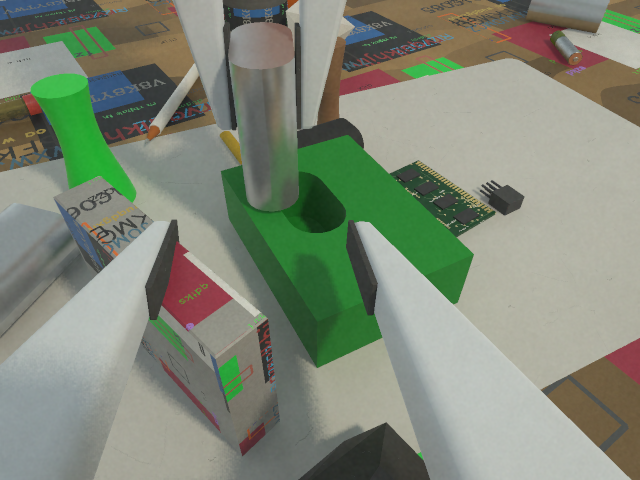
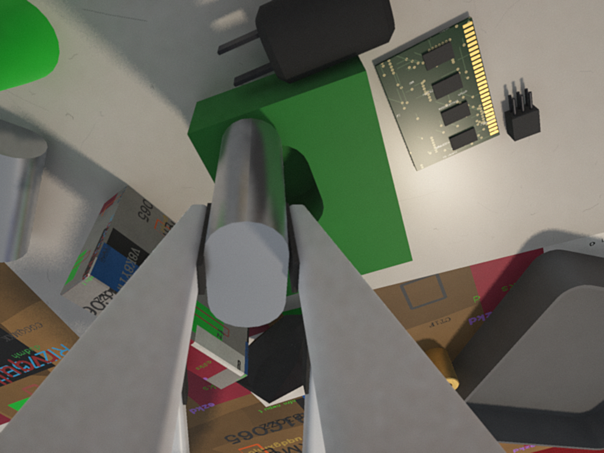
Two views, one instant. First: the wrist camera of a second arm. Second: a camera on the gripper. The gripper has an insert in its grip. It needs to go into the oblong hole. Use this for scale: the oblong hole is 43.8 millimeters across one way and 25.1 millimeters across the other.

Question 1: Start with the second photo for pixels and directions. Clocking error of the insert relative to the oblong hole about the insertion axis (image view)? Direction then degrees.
CW 23 deg

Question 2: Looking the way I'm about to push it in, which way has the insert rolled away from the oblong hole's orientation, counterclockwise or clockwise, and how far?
Clockwise, 23°.

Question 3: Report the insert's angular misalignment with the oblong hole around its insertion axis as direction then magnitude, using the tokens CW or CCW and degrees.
CW 23

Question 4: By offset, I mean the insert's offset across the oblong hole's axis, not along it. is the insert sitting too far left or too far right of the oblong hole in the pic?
too far left

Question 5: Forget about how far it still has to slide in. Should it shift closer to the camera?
No

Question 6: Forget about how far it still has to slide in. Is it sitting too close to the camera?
Yes
